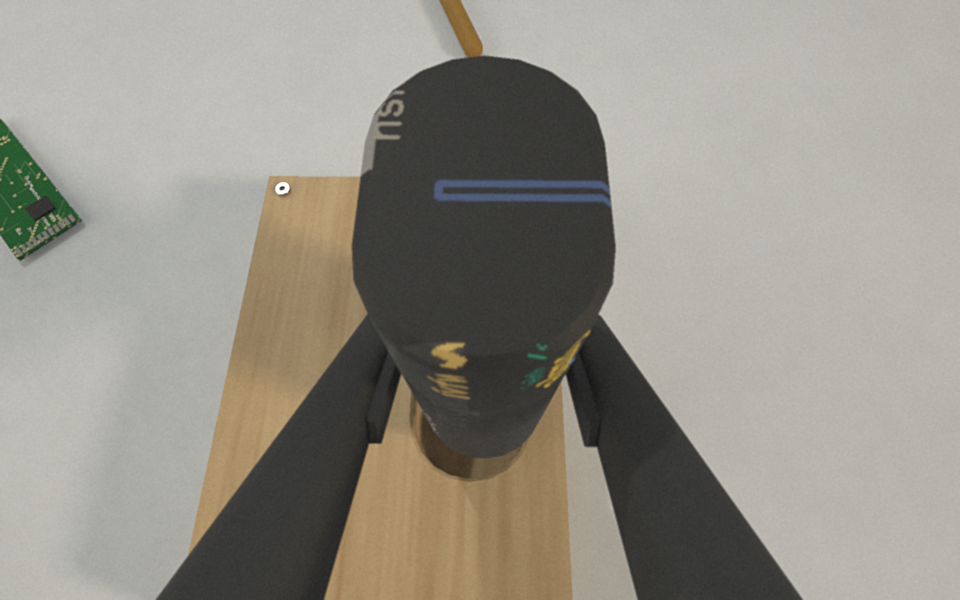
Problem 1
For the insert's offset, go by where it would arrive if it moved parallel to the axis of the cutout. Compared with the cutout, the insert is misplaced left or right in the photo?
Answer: Right
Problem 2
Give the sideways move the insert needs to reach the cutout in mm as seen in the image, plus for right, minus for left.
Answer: -3 mm
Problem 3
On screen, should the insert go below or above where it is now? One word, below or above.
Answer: below
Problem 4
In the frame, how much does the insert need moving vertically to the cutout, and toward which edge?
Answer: 2 mm, toward the bottom edge
